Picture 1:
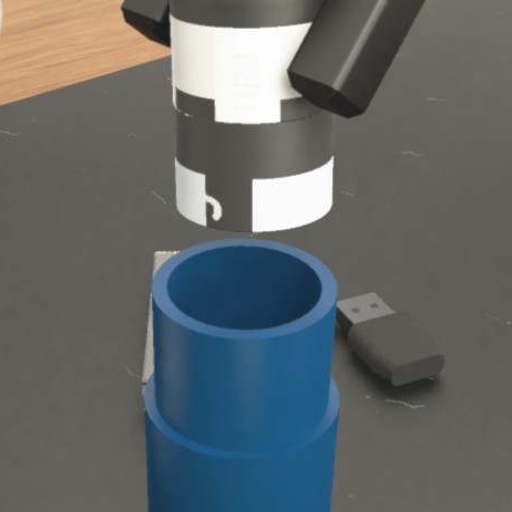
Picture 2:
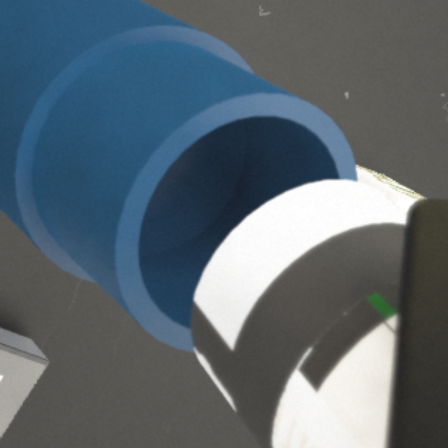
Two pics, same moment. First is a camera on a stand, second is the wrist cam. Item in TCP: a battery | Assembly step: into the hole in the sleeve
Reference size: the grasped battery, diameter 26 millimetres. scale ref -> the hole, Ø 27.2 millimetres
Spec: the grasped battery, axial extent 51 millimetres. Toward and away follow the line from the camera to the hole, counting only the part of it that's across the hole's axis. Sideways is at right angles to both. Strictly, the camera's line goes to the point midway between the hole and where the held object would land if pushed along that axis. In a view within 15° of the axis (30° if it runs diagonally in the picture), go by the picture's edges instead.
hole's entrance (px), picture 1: [244, 285]
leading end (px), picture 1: [253, 204]
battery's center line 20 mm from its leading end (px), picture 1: [253, 88]
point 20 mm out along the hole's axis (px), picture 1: [246, 184]
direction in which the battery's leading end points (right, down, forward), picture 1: [0.03, 0.89, 0.45]
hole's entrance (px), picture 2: [246, 226]
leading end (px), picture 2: [303, 287]
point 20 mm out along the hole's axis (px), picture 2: [345, 297]
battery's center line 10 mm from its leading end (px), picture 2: [352, 340]
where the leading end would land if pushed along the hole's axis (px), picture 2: [231, 233]
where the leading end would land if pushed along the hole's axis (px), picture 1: [251, 280]
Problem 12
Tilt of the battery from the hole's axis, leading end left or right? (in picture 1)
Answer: right
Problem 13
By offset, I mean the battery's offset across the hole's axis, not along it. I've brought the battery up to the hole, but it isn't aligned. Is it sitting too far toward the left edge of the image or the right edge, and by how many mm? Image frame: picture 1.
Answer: The right edge, 1 mm
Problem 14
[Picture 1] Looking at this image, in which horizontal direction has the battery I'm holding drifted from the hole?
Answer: To the right.
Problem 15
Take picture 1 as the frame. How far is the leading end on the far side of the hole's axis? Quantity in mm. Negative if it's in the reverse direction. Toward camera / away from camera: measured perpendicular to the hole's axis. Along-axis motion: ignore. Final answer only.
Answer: +2
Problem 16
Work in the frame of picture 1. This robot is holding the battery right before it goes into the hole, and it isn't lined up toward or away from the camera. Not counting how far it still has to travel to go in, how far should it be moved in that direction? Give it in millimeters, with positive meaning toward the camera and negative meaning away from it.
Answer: +2 mm
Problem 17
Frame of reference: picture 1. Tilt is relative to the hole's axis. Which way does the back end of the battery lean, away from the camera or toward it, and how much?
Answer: Away from the camera, 8 degrees.
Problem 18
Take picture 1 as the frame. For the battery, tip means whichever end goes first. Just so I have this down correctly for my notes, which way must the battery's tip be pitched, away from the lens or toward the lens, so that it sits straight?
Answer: Away
